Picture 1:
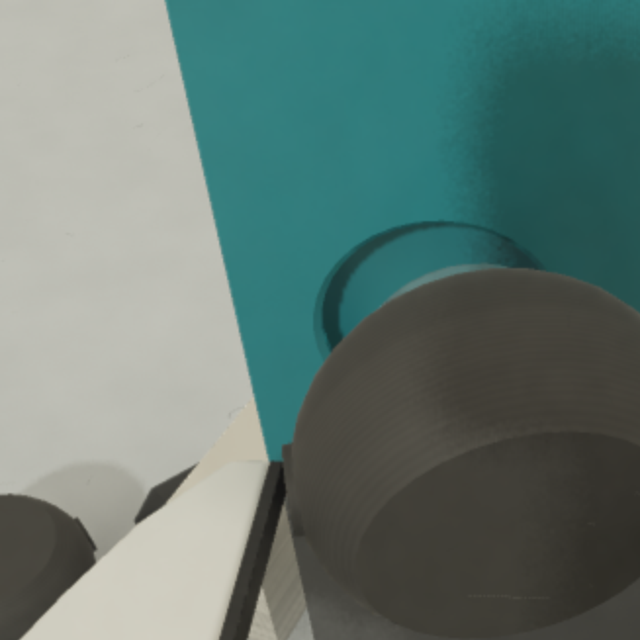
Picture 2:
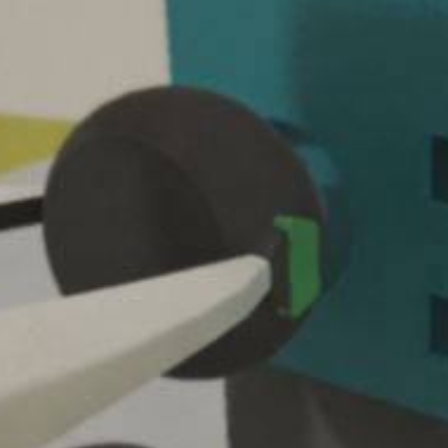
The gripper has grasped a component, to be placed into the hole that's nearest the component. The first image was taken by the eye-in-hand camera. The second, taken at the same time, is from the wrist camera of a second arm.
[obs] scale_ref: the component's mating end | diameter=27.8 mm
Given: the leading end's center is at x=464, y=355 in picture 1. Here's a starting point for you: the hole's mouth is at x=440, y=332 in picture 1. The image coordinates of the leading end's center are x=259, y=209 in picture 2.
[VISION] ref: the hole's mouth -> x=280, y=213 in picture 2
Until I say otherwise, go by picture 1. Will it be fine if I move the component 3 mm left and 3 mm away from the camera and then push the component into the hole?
No. Tilt the component's back end 9 degrees left, pivoting on its leading end. Then make that move, and guide it straight in.
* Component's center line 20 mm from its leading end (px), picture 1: x=499, y=474
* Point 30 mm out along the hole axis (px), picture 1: x=448, y=509
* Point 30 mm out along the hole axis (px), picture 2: x=143, y=252
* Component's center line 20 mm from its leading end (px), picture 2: x=181, y=237
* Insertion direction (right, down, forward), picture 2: [0.55, -0.30, 0.78]
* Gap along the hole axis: 8 mm
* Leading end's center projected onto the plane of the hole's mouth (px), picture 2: x=292, y=200
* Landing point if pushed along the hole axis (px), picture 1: x=461, y=315
